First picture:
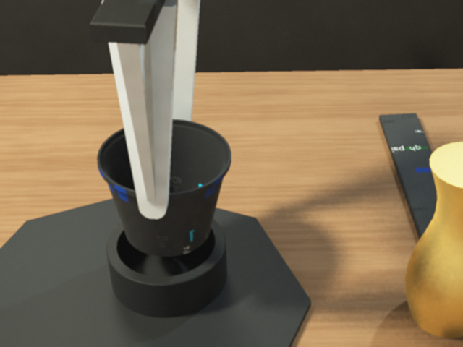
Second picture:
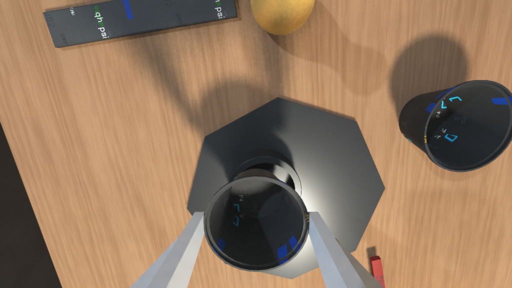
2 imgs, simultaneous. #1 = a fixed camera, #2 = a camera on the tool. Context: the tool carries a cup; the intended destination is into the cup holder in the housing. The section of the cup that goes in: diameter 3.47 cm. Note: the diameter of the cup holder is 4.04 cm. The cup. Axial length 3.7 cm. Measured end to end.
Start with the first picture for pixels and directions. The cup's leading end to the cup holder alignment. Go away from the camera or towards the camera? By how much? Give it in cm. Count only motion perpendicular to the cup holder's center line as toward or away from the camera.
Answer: towards, 0.53 cm
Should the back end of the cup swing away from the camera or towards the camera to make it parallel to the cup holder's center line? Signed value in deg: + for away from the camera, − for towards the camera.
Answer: -1
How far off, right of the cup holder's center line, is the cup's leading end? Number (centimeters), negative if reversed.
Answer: 0.14
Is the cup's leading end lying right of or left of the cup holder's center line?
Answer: right
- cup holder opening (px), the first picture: (166, 242)
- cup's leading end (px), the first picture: (167, 228)
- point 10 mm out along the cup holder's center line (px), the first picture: (164, 223)
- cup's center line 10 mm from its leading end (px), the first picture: (167, 209)
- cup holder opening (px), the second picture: (264, 192)
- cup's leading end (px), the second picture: (256, 194)
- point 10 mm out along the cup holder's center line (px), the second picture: (265, 199)
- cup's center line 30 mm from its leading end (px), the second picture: (256, 219)
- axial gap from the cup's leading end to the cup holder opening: 0.28 cm
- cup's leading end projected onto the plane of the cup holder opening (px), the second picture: (256, 192)
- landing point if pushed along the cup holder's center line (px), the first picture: (168, 233)
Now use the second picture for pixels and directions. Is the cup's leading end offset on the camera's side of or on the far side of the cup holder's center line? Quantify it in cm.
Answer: camera's side, 0.05 cm
